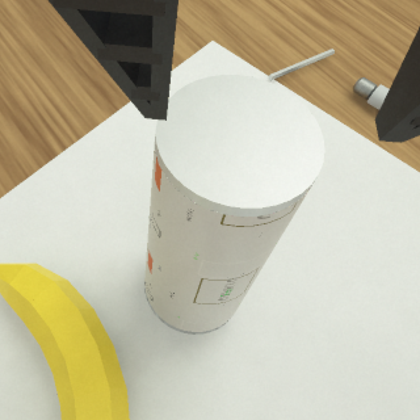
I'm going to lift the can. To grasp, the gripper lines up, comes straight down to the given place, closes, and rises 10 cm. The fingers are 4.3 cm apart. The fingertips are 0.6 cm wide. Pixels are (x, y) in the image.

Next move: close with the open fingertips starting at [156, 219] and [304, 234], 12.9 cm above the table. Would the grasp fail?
Yes
